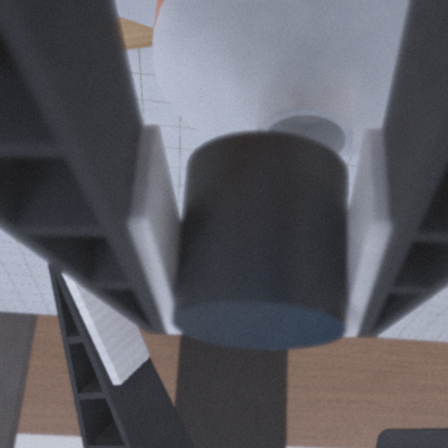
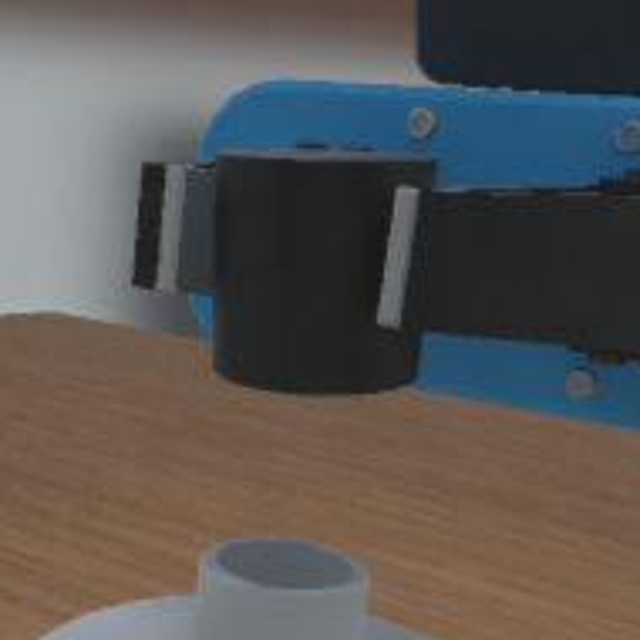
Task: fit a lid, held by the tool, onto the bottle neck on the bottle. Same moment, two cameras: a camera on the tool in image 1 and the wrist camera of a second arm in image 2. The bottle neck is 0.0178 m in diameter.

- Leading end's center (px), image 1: [267, 173]
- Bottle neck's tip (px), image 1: [304, 141]
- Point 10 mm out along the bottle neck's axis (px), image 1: [304, 188]
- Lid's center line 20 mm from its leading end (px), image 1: [260, 303]
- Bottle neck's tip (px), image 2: [284, 563]
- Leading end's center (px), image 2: [314, 370]
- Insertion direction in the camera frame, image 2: [-0.08, 0.95, 0.30]
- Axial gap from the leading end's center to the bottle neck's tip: 17.7 mm
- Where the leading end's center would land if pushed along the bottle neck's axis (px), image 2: [297, 516]
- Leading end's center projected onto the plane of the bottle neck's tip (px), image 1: [270, 78]
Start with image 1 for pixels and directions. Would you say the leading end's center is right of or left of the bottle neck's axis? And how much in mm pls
Left, 5.9 mm
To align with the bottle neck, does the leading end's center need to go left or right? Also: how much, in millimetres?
Right, 5.9 mm
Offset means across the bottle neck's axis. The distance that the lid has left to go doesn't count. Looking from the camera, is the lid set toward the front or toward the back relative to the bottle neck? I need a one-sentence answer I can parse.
It is set toward the front.
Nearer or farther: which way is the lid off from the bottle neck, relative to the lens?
Nearer
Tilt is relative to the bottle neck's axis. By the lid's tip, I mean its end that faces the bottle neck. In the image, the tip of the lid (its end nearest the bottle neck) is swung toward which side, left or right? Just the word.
right
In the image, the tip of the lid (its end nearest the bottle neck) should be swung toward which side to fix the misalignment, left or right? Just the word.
left
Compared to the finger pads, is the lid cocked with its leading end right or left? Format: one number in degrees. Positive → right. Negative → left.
1.9
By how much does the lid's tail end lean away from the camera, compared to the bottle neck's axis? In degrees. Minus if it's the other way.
4.9
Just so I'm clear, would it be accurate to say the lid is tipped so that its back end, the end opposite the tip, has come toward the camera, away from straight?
No
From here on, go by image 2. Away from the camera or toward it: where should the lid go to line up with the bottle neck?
Toward it
